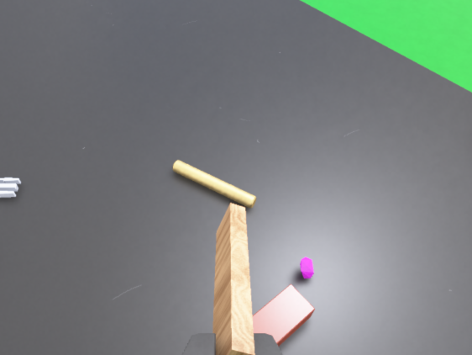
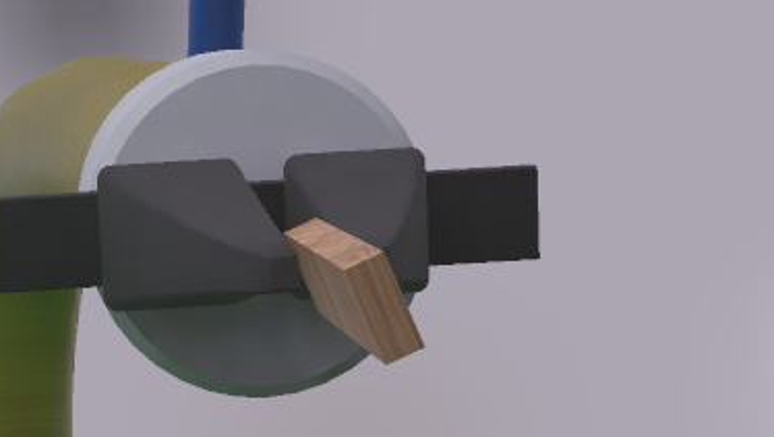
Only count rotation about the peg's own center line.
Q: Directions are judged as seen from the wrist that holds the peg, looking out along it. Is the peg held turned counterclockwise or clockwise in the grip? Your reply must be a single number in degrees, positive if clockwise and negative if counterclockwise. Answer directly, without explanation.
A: 21

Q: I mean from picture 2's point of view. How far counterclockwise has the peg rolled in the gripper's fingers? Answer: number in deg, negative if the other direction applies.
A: 21

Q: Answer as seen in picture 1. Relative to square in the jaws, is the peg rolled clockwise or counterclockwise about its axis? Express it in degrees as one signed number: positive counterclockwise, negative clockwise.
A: -21

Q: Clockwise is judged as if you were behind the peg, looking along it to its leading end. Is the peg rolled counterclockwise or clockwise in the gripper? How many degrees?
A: 21 deg clockwise
